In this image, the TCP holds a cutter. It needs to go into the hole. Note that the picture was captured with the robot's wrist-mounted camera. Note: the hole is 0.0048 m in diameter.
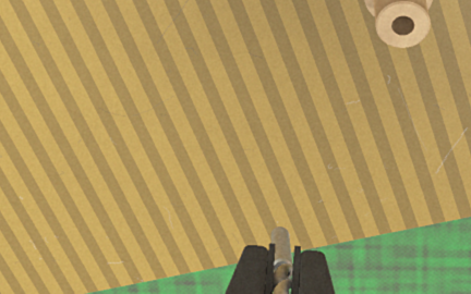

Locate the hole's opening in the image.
[403, 25]
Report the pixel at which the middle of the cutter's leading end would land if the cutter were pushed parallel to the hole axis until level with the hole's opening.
[291, 94]
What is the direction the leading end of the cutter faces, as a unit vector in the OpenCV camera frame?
[0.02, 0.10, 0.99]
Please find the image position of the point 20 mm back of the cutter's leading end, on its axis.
[281, 265]
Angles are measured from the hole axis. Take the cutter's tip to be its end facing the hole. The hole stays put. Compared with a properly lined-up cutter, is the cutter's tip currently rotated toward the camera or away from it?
The tip is rotated 31° away from the camera.
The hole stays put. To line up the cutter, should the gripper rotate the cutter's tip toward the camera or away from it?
Rotate the tip 31° toward the camera.
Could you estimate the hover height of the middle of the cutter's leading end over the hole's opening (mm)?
43 mm
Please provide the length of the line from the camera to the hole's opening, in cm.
17.8 cm
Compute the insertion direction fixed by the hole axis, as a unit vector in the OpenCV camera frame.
[0.08, -0.44, 0.90]
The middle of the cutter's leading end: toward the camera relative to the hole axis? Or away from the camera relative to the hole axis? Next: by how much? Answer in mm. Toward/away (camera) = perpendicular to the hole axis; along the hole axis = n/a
away, 17 mm
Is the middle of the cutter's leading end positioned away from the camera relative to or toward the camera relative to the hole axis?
away
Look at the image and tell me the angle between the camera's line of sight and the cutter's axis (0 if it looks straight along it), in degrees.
12°
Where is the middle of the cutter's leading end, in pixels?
[280, 235]
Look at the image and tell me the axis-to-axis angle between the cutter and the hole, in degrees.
32°
